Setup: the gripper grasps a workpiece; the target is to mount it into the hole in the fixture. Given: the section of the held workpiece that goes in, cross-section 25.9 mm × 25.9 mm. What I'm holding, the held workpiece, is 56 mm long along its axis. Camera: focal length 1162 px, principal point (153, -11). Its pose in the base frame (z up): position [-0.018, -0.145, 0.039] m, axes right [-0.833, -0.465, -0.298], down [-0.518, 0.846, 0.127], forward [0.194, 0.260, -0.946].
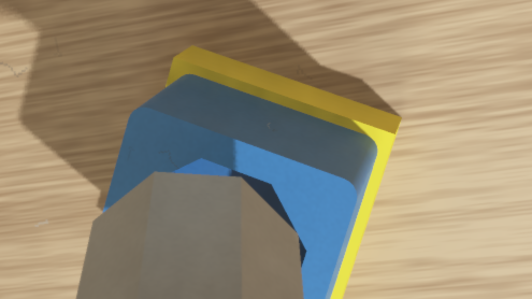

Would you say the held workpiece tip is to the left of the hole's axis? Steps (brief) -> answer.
Tip at (193, 263), hole at (211, 251)
Gap along the axis ≈ 21.9 mm
Pushed straight in, it lands at (233, 211)
Its miss has a component of 21.5 px right
Scale that way ≈ 6.68 px/mm
Offset = 21.5 / 6.68 = 3.2 mm
=> no

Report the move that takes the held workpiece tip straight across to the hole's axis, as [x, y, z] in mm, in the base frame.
[-0.4, 7.3, 0.0]

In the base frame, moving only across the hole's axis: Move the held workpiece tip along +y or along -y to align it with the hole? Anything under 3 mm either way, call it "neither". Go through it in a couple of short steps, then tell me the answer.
Move right ≈ -3.2 mm, along [-0.87, -0.49, 0.00]
Move toward the bottom of the picture ≈ 6.5 mm, along [-0.49, 0.87, 0.00]
y: -3.2 × -0.49 + 6.5 × 0.87 = 7.2 mm
=> +y

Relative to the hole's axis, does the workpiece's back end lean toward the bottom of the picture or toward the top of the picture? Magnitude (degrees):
down, 13°

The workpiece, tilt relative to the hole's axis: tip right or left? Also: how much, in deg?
left, 13°

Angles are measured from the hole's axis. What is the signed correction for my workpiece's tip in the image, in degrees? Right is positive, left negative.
13°

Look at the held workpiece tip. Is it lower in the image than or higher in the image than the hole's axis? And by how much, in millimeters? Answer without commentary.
higher, 6.5 mm

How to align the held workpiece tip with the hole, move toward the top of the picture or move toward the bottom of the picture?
down

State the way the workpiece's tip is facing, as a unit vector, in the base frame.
[0.30, -0.08, -0.95]
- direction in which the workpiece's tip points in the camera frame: [0.07, -0.34, 0.94]
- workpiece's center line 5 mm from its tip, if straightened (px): (182, 277)
